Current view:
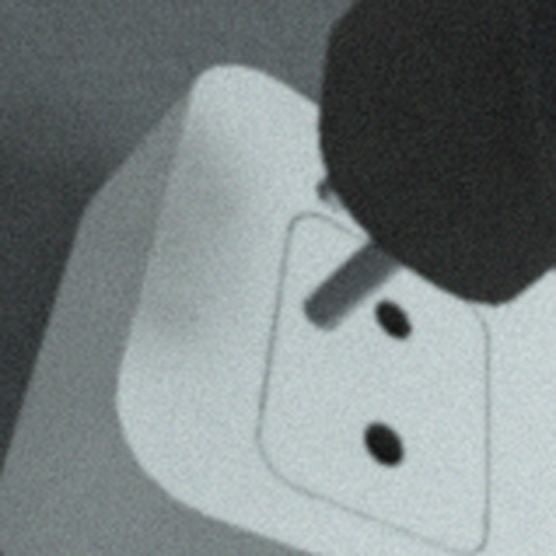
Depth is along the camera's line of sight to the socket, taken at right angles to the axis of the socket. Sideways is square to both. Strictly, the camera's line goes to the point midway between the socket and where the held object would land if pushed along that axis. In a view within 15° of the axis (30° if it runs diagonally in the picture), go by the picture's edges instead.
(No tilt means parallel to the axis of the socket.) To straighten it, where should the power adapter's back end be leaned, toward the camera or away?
It should be leaned toward the camera.
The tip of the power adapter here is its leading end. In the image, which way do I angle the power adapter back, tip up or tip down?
Tip up
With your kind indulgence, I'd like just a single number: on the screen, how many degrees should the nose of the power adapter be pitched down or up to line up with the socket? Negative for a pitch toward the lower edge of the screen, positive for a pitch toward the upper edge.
+2°
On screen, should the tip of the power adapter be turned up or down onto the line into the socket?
up
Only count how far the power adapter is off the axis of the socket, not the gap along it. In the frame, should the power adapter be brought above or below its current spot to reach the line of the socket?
Below
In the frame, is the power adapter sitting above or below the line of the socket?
Above
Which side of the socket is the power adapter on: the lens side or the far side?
the lens side
